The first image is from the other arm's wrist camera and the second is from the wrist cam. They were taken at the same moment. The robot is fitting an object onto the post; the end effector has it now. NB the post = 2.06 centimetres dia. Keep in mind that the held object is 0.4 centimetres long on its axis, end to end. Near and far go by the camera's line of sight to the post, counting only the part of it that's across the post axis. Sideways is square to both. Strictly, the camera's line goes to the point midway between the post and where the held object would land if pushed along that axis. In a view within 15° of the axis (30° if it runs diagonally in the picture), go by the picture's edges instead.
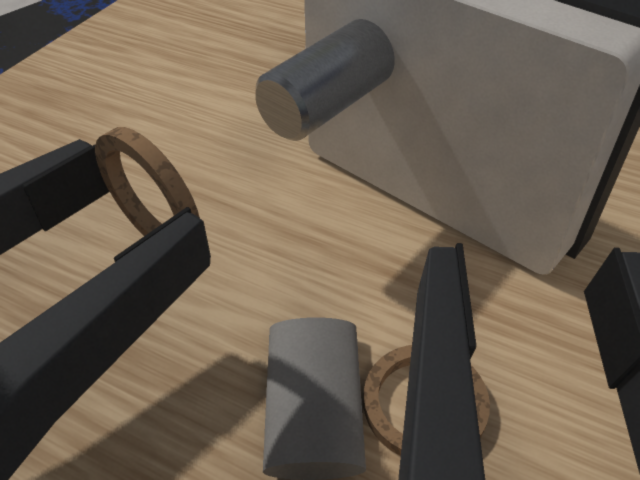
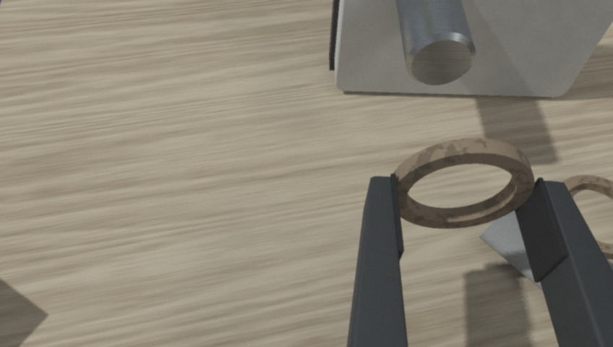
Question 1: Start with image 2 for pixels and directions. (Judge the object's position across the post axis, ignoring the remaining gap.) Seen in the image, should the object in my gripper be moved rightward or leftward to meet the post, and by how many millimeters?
Rightward, 2.1 mm
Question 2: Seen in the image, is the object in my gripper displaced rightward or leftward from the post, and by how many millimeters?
Leftward, 2.1 mm
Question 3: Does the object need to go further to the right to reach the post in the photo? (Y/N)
Y
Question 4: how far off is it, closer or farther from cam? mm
farther, 0.6 mm
